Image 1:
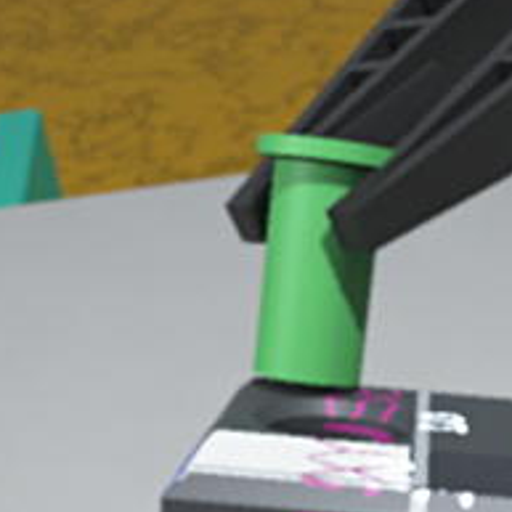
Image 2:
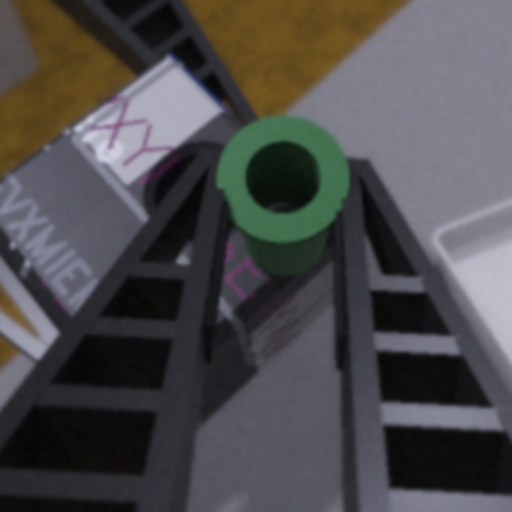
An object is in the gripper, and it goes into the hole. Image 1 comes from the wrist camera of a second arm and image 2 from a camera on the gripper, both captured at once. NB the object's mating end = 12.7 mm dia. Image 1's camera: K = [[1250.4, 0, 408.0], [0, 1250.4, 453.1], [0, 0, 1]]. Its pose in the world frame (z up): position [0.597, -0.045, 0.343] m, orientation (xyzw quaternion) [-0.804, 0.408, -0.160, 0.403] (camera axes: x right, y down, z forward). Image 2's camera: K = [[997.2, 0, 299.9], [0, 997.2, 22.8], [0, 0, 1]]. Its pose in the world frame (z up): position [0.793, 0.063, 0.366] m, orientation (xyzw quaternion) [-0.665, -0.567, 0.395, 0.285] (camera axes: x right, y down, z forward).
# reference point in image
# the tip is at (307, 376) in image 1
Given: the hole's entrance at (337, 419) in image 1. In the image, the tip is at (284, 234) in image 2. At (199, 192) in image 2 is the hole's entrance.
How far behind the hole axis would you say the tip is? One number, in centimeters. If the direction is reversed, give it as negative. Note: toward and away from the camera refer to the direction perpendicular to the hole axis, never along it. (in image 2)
-1.1
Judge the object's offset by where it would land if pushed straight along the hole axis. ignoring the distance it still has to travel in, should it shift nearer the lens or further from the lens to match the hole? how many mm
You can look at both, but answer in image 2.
further from the lens, 11 mm
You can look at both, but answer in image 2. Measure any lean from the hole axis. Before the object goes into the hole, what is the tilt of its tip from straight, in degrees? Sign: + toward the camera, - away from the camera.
-7°
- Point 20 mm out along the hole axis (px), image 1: (351, 230)
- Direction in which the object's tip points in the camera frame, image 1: [-0.13, 0.98, 0.16]
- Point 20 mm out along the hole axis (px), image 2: (182, 133)
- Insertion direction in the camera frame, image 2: [0.04, 0.56, 0.83]
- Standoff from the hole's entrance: 0.1 cm
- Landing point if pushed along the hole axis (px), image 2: (285, 237)
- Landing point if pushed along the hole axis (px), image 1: (306, 386)
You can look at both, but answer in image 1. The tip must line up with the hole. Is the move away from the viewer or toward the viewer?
Toward
